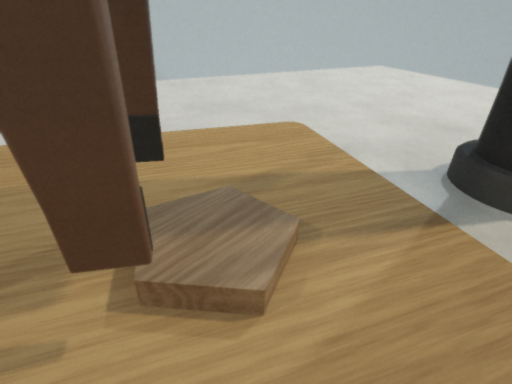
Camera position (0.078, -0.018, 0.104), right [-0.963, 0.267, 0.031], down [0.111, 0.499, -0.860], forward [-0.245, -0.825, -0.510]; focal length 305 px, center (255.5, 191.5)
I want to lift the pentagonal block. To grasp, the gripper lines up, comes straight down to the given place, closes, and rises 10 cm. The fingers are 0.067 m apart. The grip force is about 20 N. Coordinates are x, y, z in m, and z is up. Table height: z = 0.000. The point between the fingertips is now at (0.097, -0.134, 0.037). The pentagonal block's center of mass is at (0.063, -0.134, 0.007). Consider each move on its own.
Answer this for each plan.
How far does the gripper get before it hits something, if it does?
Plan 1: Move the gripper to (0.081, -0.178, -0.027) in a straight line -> About 0.028 m
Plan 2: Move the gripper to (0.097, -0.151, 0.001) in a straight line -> About 0.025 m
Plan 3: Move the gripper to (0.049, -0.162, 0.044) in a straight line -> All the way
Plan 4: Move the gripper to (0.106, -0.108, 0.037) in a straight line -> All the way
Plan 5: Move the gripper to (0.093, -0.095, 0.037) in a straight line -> All the way
